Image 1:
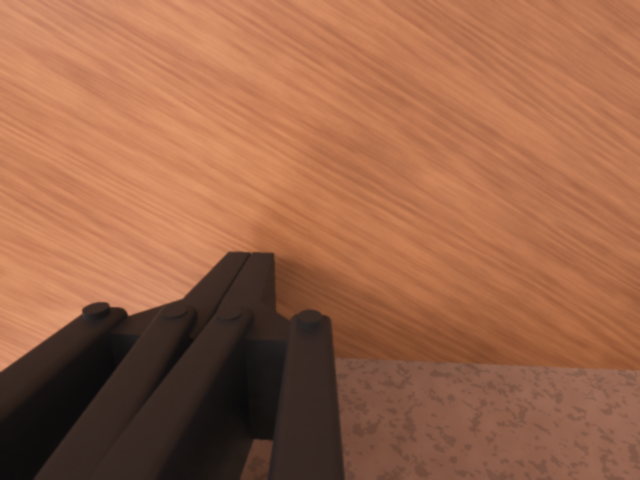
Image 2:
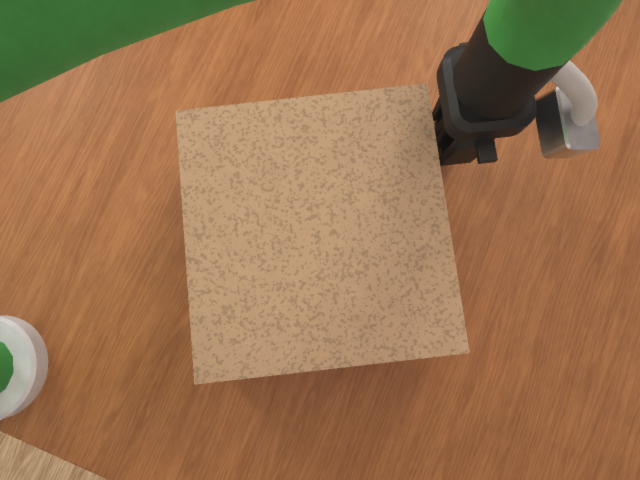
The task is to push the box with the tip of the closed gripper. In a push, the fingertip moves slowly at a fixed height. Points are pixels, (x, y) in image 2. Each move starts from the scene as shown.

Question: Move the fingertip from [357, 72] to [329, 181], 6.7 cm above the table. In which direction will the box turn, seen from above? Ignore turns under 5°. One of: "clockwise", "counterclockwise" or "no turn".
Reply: no turn

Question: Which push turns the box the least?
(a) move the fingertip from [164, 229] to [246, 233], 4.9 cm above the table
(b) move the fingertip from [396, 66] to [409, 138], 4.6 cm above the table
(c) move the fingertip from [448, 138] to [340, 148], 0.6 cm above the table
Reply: (a)

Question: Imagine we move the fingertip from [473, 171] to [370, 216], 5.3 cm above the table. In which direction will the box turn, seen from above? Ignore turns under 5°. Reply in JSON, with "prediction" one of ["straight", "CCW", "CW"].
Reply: {"prediction": "straight"}

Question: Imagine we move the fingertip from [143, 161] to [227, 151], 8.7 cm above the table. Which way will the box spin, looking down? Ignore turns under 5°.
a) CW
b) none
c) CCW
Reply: a

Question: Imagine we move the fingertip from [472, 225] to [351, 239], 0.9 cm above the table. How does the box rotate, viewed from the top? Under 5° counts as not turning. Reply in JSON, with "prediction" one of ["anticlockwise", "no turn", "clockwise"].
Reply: {"prediction": "no turn"}

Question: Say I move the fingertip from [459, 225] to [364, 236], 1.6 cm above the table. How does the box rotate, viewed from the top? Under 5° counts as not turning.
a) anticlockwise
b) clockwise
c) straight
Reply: c
